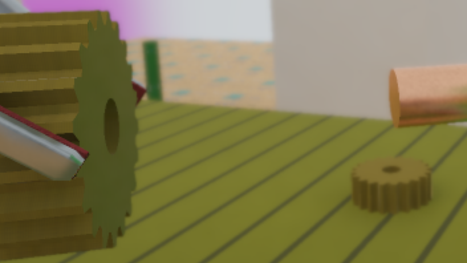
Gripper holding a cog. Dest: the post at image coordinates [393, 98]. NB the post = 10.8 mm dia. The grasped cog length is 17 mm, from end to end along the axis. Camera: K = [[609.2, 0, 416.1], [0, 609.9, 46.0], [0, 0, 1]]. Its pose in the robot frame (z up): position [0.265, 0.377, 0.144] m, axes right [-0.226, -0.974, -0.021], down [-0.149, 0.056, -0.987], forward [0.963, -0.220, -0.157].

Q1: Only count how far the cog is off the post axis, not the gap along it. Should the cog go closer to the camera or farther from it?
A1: Closer
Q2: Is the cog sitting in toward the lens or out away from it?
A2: out
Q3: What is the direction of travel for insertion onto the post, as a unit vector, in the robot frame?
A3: [0.00, -1.00, 0.00]
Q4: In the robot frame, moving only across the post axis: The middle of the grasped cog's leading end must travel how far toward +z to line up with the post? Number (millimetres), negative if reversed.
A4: 7.7
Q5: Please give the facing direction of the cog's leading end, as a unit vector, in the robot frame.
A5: [0.00, -1.00, 0.00]
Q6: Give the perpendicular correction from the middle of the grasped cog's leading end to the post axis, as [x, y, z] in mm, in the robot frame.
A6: [-25.1, 0.0, 7.7]
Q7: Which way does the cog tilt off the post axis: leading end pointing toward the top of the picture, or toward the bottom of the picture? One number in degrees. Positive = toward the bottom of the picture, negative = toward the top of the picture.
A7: 0
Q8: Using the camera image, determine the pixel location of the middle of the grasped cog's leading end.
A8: (111, 126)
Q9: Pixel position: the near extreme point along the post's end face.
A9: (399, 97)
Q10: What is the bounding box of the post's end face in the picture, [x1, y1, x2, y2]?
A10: [388, 68, 399, 128]
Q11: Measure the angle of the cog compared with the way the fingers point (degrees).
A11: 36
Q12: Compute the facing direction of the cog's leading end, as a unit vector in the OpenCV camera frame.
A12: [0.97, -0.06, 0.22]
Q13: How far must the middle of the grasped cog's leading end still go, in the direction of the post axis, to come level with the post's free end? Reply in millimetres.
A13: 53.5 mm
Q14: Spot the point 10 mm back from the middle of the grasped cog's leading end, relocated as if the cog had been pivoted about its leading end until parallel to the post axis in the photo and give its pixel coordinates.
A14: (57, 130)
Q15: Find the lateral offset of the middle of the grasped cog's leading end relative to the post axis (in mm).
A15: 26.2
